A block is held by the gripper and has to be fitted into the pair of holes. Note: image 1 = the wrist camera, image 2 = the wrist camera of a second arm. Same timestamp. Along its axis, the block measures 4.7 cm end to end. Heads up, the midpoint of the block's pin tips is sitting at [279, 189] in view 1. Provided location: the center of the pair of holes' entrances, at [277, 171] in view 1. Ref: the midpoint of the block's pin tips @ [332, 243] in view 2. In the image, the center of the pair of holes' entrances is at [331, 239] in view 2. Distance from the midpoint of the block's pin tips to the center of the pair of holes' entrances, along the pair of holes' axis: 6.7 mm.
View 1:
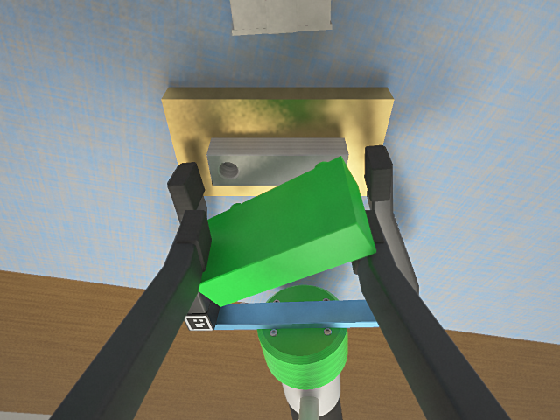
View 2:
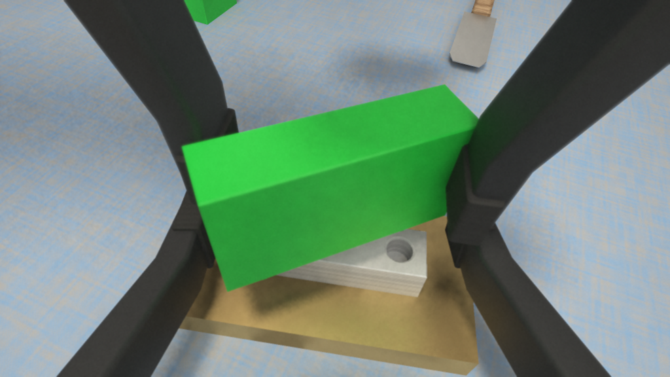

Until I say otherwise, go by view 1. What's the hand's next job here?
Turn the block 32° clockwise, as seen from its back end. Shift the block 0.7 mm to the left and 6.1 mm toward the viewer. Then slide it straight in.
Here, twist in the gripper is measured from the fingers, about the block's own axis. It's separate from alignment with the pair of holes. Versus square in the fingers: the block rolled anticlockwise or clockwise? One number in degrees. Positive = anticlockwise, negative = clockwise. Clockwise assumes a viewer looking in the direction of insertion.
32
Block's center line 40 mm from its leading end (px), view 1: [278, 255]
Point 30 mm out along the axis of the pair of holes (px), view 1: [277, 214]
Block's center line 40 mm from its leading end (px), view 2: [339, 156]
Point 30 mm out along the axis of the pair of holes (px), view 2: [336, 182]
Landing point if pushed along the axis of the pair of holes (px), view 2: [331, 254]
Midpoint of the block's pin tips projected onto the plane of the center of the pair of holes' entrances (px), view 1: [279, 181]
